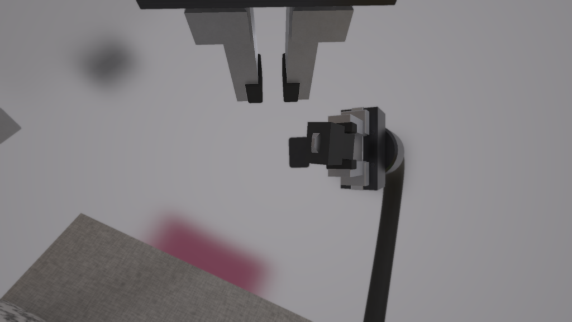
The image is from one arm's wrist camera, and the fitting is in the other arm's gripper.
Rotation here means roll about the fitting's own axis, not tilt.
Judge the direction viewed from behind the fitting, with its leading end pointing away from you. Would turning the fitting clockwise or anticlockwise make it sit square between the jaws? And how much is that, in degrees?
4.3° clockwise
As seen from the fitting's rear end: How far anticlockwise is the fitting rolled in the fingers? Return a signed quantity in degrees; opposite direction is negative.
4.3
